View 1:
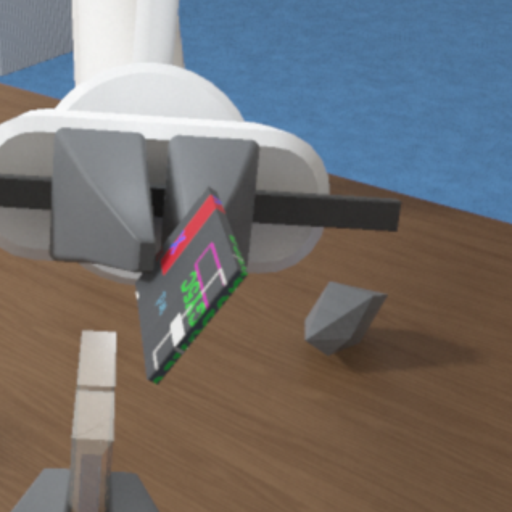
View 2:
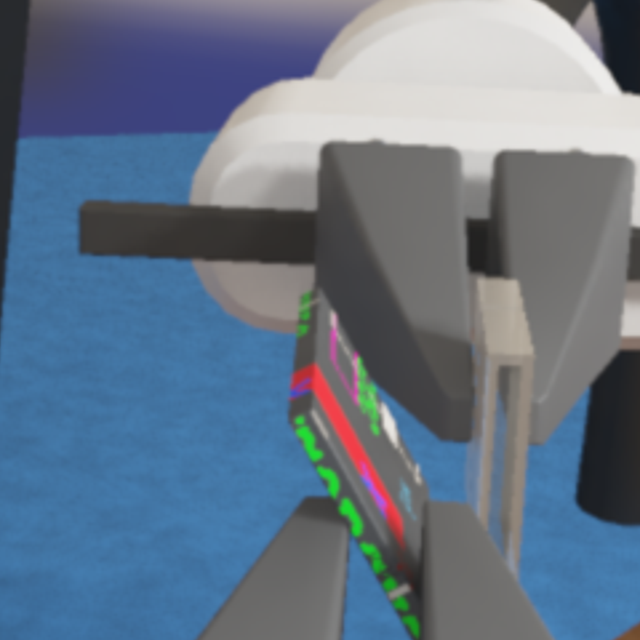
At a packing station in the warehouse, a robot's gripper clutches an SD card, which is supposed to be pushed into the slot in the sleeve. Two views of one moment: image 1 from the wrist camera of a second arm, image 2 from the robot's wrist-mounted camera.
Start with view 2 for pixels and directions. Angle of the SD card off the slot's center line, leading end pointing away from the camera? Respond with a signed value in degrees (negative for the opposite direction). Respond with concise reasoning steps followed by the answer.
If it were straight, the SD card would be seen about 23° from end-on
It's seen about 21° from end-on
Its tail end leans 23 - 21 = 2° closer to the camera, so its leading end points farther from the camera
Final answer: +2
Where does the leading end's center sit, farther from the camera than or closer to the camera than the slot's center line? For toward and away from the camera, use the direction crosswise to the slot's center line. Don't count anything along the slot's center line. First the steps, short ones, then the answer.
View 2: leading end at x=365, y=391, slot at x=502, y=472
View 1: leading end at x=196, y=329, slot at x=94, y=406
Let g be the gap along the axis, d the offset away from view 2's camera, and s the offset to the right in view 2
s ≈ -14.0 mm
In view 2 it looks -9.5 mm out along the axis: 0.45 g + 0.89 d + 0.09 s = -9.5
In view 1 it looks 12.6 mm out along the axis: 0.59 g - 0.81 d + 0.06 s = 12.6
Solving: g = 5.9 mm, d = -12.3 mm
Final answer: closer
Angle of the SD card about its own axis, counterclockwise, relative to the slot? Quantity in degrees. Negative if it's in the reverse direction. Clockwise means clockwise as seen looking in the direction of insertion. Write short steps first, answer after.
Across its leading end, its midline runs from x=356, y=396 to x=374, y=387
Matched to the slot, that would run from x=355, y=391 to x=375, y=391
So it's rolled about 30° counterclockwise
Final answer: +30
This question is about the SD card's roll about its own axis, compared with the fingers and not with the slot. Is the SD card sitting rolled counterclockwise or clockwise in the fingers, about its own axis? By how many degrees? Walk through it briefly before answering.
Across its leading end, its midline runs from x=356, y=396 to x=374, y=387
Square in the fingers, that would run from x=355, y=391 to x=375, y=391
So it's rolled about 30° counterclockwise
Final answer: counterclockwise, 30°
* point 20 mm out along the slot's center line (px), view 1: x=98, y=338
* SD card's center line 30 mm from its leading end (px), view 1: x=175, y=242
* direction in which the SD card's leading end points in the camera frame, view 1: [0.05, 0.47, -0.88]
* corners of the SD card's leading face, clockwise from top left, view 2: x=300, y=295, x=319, y=285, x=428, y=485, x=410, y=494
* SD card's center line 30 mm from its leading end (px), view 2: x=371, y=532
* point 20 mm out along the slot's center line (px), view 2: x=515, y=571
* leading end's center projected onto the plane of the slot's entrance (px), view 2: x=367, y=368
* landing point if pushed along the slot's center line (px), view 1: x=199, y=350
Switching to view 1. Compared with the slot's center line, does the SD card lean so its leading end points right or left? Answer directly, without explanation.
right
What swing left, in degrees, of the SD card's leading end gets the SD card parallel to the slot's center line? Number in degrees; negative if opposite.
+3
